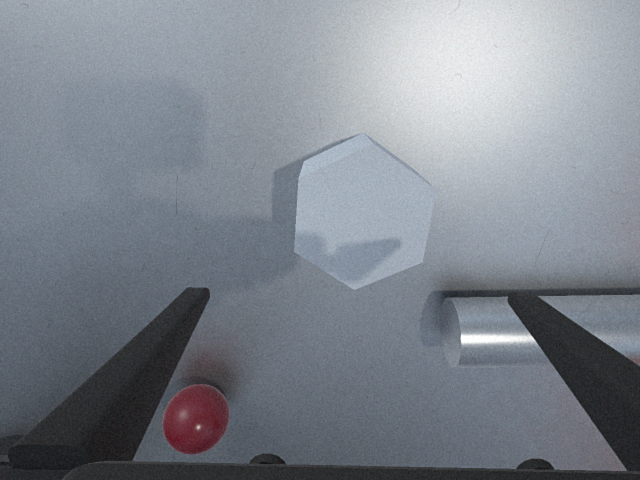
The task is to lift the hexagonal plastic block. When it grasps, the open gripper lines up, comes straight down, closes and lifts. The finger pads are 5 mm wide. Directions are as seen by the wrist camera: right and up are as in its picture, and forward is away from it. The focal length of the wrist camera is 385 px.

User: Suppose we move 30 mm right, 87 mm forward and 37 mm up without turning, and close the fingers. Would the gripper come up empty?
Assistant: Yes.
